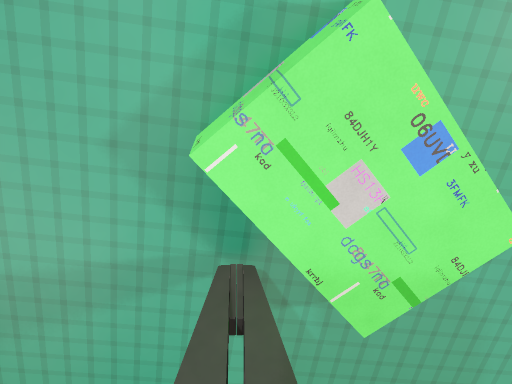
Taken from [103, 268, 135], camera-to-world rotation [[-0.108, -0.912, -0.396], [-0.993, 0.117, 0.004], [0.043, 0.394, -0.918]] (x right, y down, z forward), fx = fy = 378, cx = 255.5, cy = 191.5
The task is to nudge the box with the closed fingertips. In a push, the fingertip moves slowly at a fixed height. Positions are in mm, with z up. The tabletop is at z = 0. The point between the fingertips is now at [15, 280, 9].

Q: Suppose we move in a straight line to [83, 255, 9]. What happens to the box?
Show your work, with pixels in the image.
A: The push goes from [236, 272] to [286, 90].
In the image, it goes mostly up.
The center of mass is at [359, 185].
The push's line passes left of the center of mass.
Pushing up, left of the center of mass, turns it clockwise.
Answer: It slides, and turns clockwise by about 35° (seen from above).
